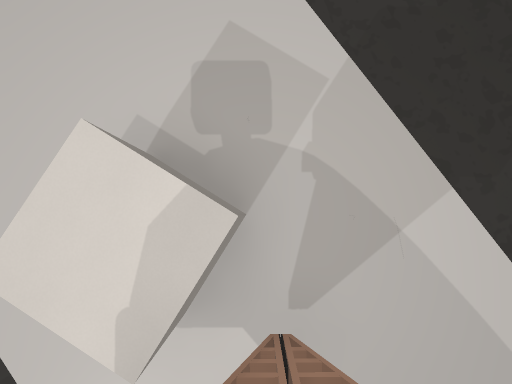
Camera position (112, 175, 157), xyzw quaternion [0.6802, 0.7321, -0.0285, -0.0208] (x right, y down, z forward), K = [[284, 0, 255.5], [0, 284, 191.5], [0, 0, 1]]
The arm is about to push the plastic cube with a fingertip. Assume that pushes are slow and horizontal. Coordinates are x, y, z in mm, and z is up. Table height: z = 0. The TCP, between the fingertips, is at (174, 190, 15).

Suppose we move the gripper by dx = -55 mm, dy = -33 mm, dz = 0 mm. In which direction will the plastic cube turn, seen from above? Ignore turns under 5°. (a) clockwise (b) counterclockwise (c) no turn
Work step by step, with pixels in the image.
The push goes from (280, 343) to (221, 223).
In the image, it goes mostly up.
The center of mass is at (144, 238). Projected to the push's height, it's at (158, 235).
The push's line passes right of the center of mass.
Pushing up, right of the center of mass, turns it counterclockwise.
Answer: b

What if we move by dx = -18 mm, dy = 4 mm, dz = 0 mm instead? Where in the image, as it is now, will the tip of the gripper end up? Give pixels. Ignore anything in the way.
(291, 306)
